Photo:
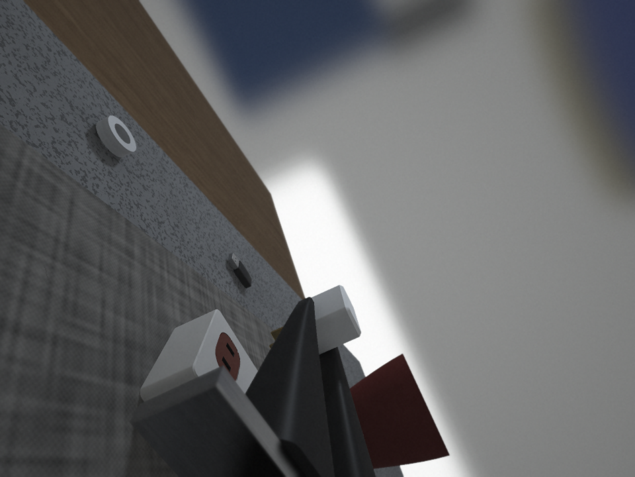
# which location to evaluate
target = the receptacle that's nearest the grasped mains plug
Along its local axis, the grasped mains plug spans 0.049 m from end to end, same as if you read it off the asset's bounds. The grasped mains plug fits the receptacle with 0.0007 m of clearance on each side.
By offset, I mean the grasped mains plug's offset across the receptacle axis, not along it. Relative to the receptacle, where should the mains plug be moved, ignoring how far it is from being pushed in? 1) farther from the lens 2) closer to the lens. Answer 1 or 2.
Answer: 2

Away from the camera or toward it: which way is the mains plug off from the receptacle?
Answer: away

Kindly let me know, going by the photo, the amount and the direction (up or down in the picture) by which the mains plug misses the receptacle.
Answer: Down, 3.0 mm

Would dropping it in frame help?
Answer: No
